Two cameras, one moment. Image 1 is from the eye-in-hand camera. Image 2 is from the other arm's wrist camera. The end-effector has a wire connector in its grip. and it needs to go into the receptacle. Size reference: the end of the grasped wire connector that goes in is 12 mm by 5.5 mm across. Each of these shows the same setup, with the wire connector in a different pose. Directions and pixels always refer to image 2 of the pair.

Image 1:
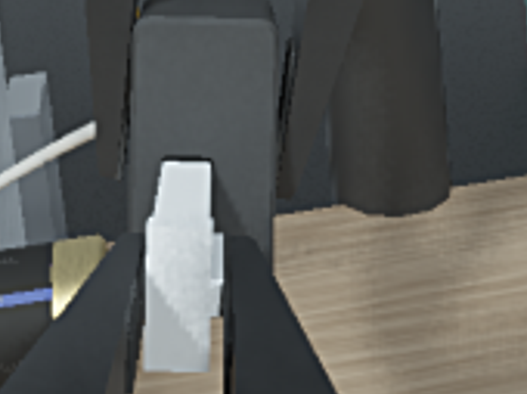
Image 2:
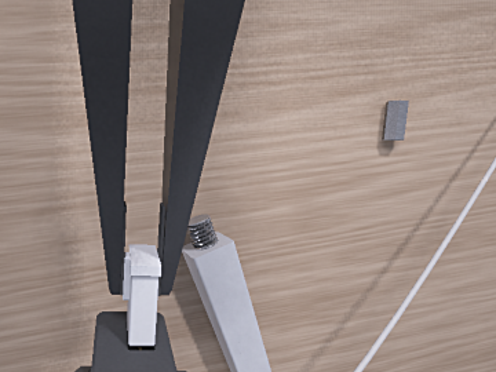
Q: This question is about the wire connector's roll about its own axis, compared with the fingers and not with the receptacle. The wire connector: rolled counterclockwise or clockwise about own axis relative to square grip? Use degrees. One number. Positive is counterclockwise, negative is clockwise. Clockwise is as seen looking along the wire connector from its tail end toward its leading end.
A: 0
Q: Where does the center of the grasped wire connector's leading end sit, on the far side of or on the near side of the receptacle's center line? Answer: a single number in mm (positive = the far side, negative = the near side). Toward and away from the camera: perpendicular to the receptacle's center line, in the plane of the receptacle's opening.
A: 0
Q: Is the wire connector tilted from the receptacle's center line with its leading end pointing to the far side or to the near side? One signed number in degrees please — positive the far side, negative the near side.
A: 0
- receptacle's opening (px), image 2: (139, 334)

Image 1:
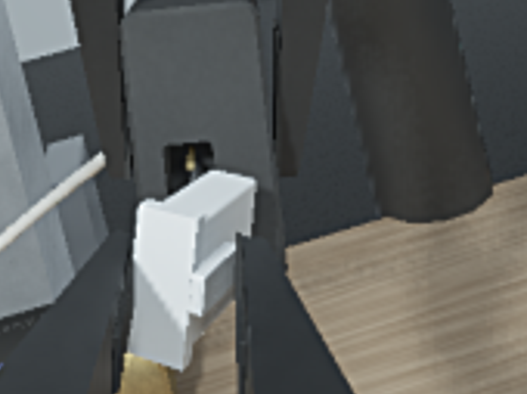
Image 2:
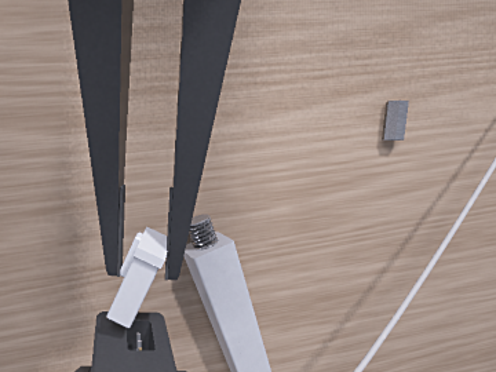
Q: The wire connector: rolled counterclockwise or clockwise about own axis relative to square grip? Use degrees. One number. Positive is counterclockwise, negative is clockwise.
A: -5
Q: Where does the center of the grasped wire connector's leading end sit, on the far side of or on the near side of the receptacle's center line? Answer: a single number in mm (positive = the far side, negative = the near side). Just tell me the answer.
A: 2
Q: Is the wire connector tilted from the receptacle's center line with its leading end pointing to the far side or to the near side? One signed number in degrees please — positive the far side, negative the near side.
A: 6
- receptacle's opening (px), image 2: (139, 334)

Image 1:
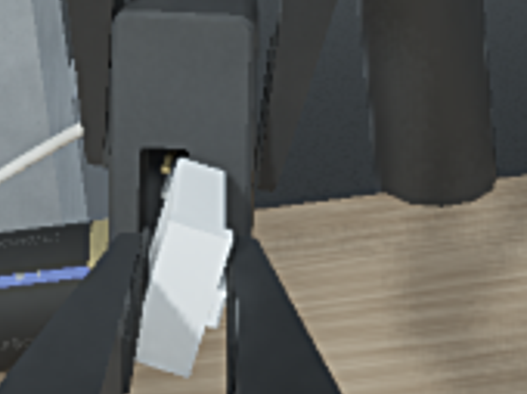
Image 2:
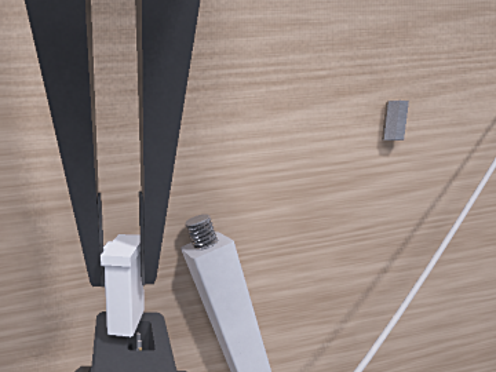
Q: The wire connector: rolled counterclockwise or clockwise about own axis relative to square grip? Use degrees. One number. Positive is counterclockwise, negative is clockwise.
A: -16
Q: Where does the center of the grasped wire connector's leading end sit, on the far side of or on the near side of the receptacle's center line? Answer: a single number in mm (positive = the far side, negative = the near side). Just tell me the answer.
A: 0
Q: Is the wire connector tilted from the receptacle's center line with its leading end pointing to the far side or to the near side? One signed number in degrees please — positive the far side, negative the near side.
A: 1
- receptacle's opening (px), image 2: (139, 334)

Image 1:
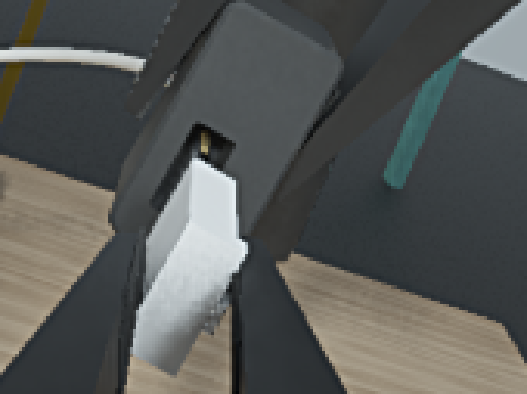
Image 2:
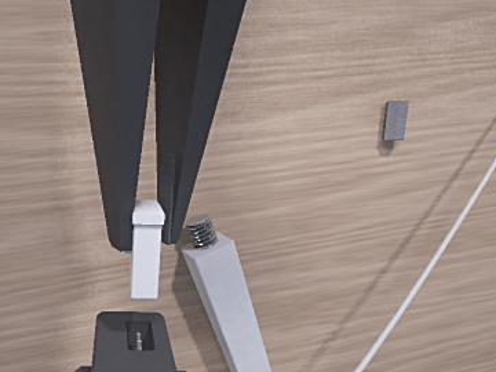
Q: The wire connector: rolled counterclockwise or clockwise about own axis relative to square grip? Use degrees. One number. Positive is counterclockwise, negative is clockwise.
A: -28
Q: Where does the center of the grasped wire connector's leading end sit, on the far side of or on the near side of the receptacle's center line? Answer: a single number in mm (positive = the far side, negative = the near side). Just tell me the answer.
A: 0
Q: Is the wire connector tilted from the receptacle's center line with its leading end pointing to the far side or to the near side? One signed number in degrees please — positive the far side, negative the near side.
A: 0
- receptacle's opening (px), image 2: (139, 334)
